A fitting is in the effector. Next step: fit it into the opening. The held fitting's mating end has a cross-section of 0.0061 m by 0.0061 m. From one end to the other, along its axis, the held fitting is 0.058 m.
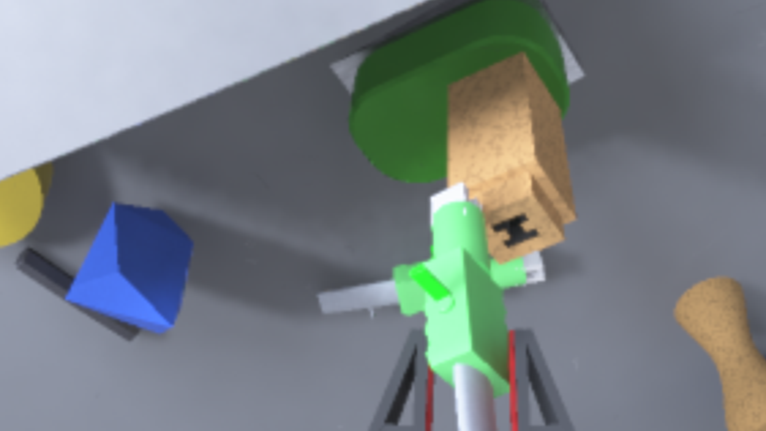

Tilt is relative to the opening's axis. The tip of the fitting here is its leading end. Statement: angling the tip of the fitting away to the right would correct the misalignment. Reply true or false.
true
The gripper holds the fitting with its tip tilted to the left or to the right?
The tip is tilted to the left.
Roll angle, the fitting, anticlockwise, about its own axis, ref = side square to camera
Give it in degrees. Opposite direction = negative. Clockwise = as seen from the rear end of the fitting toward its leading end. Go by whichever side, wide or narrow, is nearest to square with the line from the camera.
28
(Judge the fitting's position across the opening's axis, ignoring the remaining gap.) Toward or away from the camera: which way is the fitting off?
Toward the camera
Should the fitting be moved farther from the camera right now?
Yes
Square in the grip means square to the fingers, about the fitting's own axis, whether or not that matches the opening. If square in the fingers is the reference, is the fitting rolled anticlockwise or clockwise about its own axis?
Anticlockwise
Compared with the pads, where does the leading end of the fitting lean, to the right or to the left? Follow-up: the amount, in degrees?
4 degrees left
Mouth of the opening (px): (515, 230)
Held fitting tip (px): (456, 200)
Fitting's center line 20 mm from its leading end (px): (464, 287)
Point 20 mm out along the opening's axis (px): (522, 318)
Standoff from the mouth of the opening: 1.6 mm
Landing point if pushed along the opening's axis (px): (456, 193)
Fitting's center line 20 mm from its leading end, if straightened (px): (457, 289)
